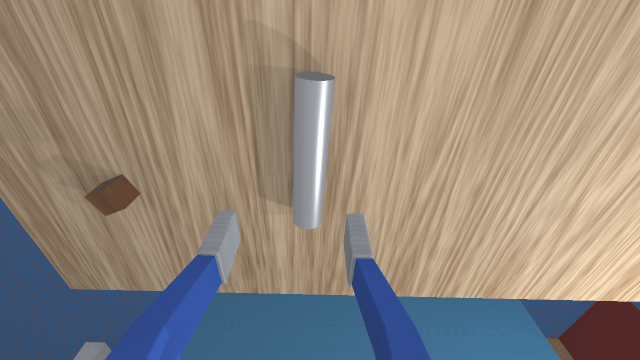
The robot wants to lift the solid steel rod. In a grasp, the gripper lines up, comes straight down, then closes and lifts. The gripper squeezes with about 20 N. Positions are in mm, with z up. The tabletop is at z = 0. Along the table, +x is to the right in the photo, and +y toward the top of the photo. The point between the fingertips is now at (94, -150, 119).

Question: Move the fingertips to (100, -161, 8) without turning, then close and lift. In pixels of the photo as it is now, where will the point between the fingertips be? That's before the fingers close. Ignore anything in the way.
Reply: (310, 146)

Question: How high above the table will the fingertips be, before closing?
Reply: 8 mm

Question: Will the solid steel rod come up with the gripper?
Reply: Yes

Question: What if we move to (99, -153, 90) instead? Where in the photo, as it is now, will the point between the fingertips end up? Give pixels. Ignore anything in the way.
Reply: (305, 195)

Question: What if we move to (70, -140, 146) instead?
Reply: (220, 257)

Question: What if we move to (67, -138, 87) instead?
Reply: (246, 170)

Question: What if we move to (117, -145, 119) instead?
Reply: (339, 219)
